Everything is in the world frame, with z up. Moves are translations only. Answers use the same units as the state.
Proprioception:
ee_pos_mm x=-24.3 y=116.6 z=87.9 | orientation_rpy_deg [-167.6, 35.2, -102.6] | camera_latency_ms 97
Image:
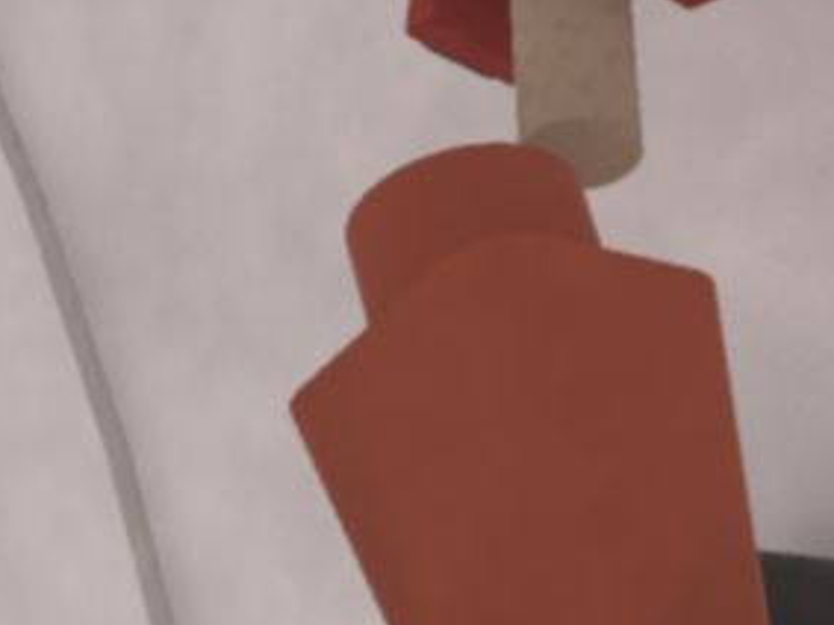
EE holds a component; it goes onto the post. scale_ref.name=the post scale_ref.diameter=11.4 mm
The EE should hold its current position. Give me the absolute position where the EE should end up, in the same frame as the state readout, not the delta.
x=-24.3 y=116.6 z=87.9
